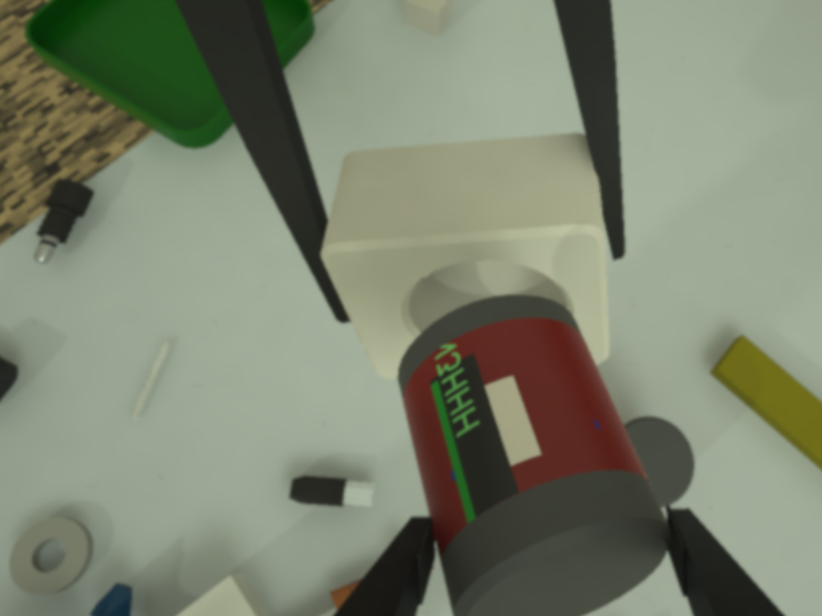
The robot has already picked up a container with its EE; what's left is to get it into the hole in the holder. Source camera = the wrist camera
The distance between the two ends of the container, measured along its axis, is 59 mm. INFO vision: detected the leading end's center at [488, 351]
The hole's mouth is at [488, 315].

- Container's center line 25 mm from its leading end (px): [517, 437]
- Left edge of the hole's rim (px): [407, 314]
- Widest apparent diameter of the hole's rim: 160 px
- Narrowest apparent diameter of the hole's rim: 95 px
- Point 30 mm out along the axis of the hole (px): [485, 398]
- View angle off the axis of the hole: 54.0 degrees
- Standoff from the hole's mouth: 39 mm
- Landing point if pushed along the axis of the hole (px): [492, 234]

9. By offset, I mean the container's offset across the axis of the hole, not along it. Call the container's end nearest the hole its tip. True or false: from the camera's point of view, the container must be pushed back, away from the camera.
True

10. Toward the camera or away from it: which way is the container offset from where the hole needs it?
Toward

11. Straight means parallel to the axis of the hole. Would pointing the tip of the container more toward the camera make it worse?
No

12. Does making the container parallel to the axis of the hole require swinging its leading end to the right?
Yes

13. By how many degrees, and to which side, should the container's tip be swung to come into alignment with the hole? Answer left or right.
17.1 degrees, right
